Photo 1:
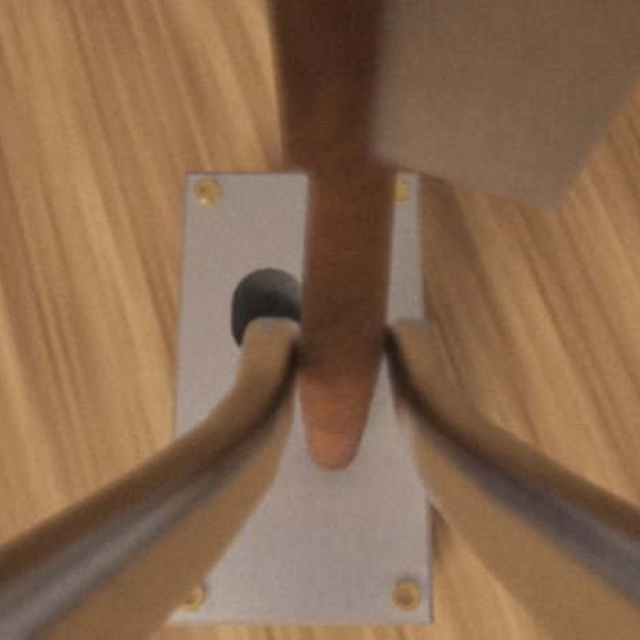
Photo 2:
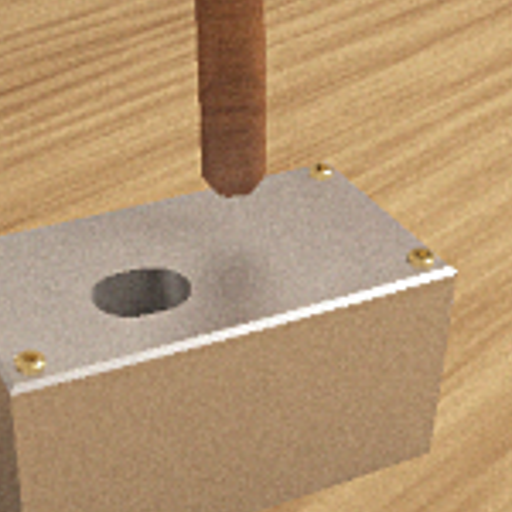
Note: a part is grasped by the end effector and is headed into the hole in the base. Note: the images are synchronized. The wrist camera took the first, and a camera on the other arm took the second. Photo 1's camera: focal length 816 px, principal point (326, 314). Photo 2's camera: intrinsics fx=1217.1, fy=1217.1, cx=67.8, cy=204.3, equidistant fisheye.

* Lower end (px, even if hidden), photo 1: (336, 438)
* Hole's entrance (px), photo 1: (268, 313)
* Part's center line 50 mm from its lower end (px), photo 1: (340, 378)
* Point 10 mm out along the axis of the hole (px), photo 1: (265, 300)
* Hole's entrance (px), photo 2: (141, 291)
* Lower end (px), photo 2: (234, 190)
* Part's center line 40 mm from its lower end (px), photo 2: (230, 7)
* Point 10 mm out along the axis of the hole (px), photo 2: (140, 247)
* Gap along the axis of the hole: 9.1 mm
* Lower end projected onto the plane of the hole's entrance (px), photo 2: (233, 228)
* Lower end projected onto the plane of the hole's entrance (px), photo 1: (335, 443)
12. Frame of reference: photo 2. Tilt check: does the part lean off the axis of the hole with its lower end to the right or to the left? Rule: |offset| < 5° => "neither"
neither
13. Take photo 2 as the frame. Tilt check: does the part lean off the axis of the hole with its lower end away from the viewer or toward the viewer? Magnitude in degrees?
Away, 1°
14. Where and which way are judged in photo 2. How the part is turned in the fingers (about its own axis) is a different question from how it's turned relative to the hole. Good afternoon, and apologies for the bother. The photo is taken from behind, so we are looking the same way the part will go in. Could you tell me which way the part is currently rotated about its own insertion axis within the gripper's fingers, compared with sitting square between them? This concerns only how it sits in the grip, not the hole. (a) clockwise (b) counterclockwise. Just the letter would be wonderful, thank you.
a
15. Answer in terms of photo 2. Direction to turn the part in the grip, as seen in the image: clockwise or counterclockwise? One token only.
counterclockwise
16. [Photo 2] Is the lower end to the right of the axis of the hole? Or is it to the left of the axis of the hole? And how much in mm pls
Right, 18.6 mm
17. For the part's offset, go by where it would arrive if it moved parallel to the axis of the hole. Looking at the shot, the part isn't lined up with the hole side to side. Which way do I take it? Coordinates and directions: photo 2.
Left
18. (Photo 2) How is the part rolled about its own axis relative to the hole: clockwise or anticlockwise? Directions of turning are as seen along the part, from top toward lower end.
Clockwise
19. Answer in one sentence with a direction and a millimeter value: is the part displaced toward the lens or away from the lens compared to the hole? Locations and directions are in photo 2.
It is displaced 23.8 mm away from the lens.
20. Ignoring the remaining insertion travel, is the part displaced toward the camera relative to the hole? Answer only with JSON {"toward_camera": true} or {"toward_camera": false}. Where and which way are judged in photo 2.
{"toward_camera": false}
